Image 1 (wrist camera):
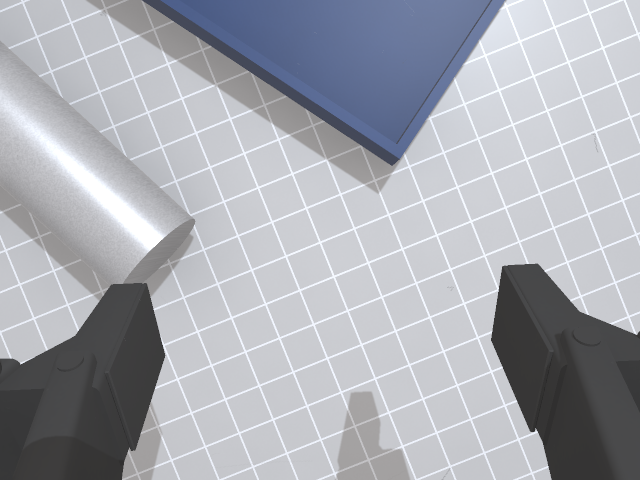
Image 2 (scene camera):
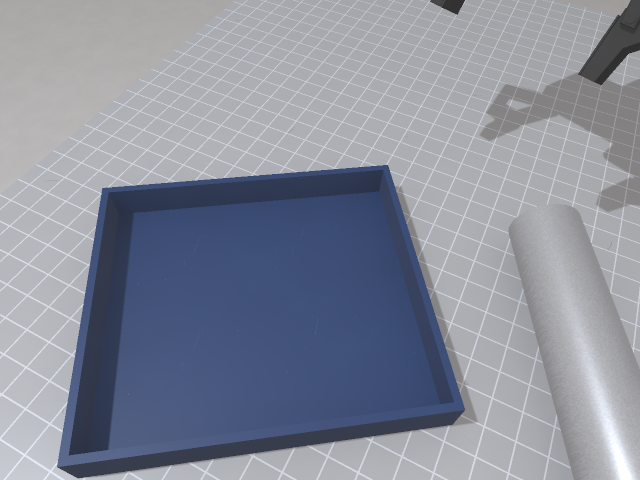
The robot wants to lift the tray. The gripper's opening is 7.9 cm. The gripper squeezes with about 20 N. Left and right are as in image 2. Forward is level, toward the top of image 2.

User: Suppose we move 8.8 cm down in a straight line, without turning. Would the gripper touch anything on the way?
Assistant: No.
